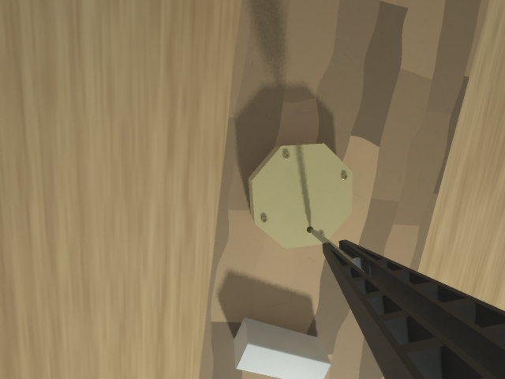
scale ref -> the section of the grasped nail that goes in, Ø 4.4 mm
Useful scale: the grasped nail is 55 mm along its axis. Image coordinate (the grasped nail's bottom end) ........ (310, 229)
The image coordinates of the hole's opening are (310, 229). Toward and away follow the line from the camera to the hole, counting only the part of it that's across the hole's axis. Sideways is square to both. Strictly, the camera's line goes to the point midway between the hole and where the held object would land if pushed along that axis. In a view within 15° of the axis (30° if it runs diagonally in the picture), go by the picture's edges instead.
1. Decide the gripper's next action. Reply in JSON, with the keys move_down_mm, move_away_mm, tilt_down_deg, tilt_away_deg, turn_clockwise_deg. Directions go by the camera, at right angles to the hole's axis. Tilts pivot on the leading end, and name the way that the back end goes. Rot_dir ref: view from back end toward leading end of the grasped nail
{"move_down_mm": 0.3, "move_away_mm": -0.3, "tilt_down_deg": 0, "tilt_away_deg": 0, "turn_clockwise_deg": 0}
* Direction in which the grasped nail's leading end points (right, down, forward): [-0.14, -0.14, 0.98]
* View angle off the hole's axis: 32 deg
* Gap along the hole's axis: 0 mm
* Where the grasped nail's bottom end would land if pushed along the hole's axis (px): (310, 229)
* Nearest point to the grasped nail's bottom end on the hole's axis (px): (310, 229)
